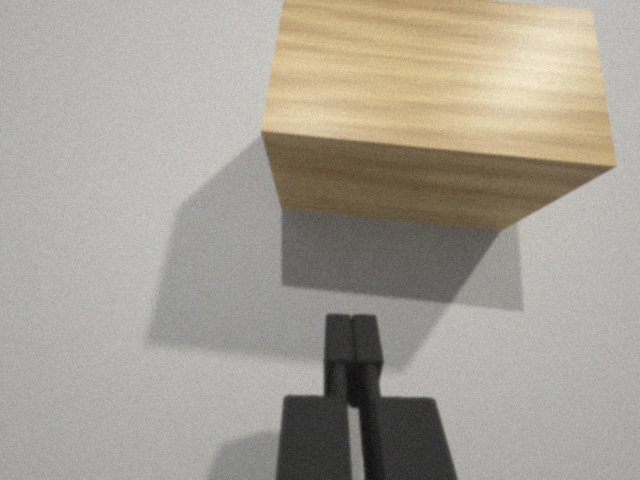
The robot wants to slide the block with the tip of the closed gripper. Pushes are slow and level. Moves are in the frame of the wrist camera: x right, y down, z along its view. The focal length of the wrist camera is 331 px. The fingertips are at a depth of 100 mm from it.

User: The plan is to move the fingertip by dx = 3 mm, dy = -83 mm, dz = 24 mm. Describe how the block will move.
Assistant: It slides, and turns clockwise by about 35° (seen from above).

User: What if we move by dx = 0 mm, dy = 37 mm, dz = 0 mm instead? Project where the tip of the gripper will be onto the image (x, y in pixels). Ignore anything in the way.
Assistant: [348, 460]

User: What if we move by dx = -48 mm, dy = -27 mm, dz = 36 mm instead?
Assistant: [224, 247]

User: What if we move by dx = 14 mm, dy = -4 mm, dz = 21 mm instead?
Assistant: [381, 309]

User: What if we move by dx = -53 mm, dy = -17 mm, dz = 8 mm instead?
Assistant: [184, 280]
